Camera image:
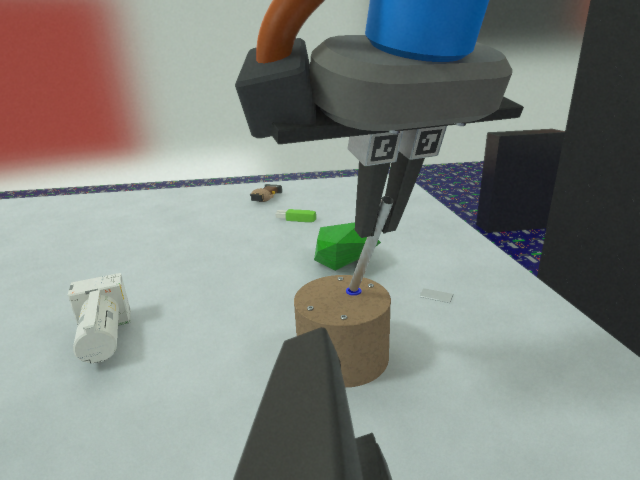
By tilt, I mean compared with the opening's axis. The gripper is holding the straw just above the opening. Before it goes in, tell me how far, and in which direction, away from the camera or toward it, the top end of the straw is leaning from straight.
25 degrees, toward the camera

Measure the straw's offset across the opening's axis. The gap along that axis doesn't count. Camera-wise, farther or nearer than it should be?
Nearer

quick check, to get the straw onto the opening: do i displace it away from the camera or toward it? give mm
away from the camera, 2.6 mm

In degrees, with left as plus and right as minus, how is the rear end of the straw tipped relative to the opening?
-13°
